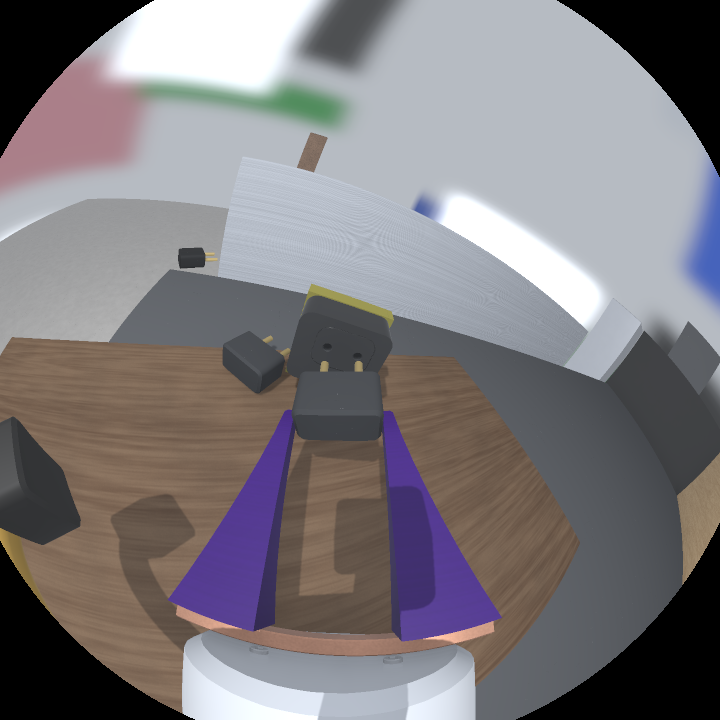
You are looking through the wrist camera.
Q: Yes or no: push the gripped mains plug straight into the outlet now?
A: No. Twist the gripped mains plug 21 degrees clockwise, as seen from its tail end. Then push it straight in.
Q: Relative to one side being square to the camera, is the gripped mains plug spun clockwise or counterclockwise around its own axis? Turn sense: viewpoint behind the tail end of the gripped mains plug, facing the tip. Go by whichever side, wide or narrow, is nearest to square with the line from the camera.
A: Counterclockwise
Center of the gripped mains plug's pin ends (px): [341, 363]
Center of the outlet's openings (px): [342, 352]
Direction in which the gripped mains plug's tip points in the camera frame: [0.00, -0.60, 0.80]
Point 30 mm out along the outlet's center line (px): [340, 387]
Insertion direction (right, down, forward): [0.00, -0.60, 0.80]
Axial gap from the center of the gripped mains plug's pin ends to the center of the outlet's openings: 10.6 mm
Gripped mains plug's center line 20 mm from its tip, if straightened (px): [340, 388]
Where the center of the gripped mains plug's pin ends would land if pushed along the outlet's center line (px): [342, 352]
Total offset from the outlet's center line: 0.1 mm
